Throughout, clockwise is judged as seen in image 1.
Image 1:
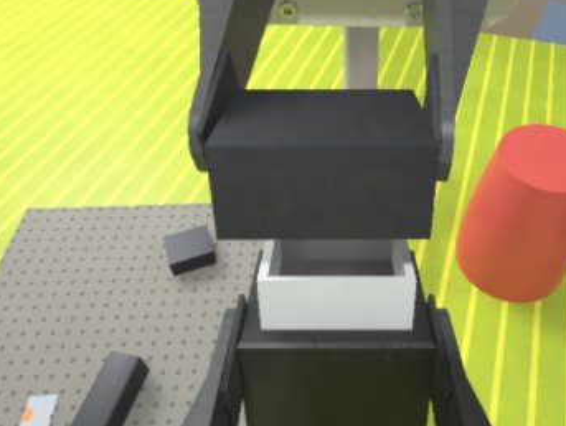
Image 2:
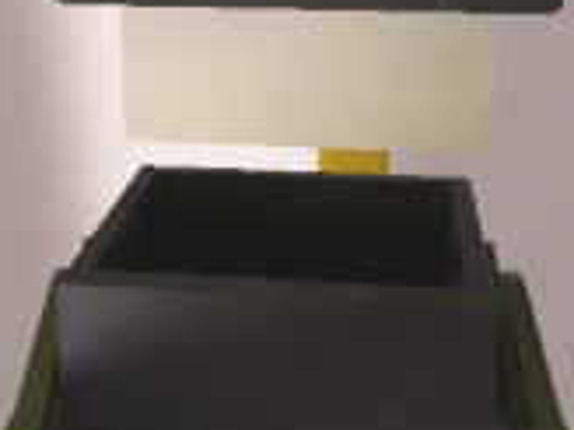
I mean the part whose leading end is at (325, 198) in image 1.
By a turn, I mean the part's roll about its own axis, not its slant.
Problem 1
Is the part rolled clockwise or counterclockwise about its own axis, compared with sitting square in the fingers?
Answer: counterclockwise
